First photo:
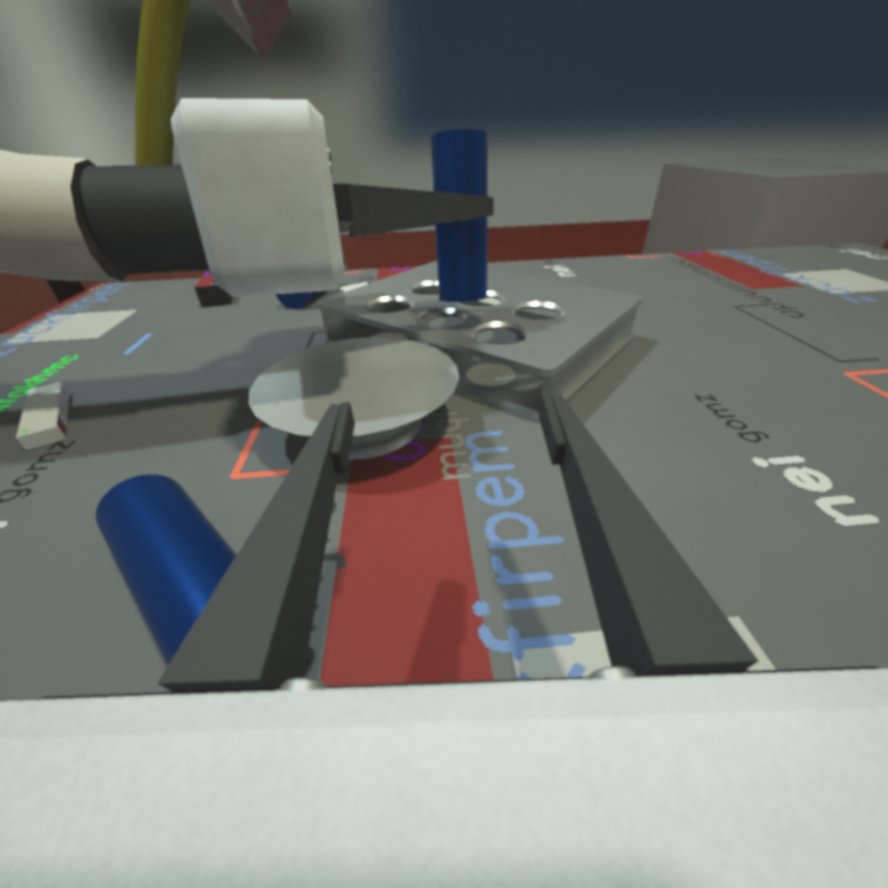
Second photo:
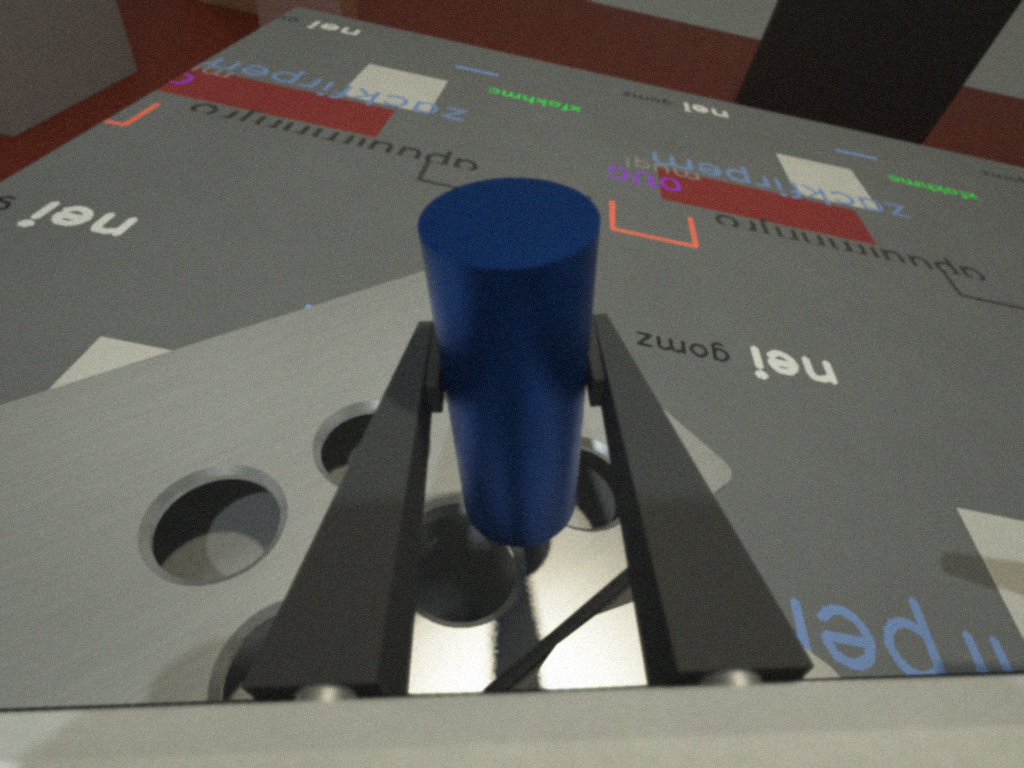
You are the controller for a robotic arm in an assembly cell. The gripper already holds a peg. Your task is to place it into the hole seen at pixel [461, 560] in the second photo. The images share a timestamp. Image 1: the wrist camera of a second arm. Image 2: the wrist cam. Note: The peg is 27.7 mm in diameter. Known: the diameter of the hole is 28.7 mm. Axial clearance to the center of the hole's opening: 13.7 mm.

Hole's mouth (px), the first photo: (439, 317)
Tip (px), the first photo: (463, 298)
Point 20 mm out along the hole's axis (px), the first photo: (438, 283)
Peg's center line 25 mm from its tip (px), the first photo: (461, 249)
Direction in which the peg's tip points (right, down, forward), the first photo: [0.05, 0.90, 0.44]
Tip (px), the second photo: (519, 496)
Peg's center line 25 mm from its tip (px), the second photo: (517, 431)
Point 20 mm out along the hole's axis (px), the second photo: (470, 520)
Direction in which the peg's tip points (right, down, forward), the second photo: [0.03, 0.70, 0.71]
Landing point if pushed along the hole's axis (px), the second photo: (511, 523)
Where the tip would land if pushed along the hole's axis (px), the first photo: (463, 322)
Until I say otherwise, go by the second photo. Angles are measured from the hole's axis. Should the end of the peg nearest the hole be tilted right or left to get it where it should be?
left
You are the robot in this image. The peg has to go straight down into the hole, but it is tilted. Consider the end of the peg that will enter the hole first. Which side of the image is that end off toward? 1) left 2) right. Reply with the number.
2
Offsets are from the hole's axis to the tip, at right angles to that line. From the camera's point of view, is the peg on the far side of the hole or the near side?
The far side
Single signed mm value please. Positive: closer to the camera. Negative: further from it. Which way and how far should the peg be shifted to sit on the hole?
14
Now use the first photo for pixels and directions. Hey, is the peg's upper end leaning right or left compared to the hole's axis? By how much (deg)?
Left, 1°
